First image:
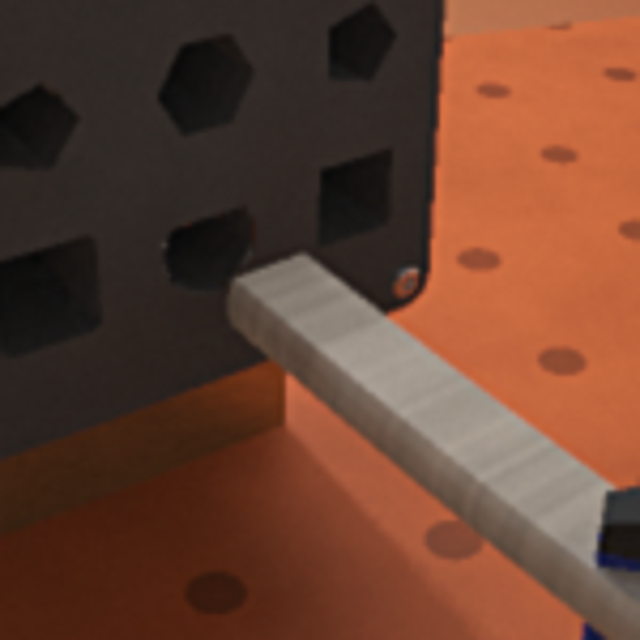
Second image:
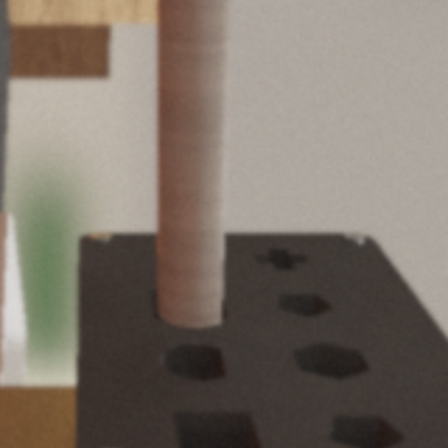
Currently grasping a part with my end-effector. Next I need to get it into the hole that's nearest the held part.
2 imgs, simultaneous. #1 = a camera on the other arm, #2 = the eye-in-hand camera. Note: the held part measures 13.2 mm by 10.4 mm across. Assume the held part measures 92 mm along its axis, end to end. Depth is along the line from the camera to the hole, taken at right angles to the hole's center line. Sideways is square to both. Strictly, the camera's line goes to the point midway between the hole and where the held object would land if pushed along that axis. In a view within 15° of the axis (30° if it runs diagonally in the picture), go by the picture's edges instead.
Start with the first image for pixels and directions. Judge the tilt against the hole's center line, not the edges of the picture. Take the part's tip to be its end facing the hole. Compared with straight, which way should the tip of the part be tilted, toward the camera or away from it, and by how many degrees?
Away from the camera, 3.0°
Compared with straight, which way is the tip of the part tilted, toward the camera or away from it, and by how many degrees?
Toward the camera, 3.0°
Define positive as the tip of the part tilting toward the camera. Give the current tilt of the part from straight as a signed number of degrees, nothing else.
3.0
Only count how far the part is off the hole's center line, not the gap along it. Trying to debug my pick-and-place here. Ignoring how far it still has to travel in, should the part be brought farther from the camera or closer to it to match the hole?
Closer
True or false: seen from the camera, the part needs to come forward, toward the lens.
True
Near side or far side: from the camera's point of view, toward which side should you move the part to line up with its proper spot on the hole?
Near side
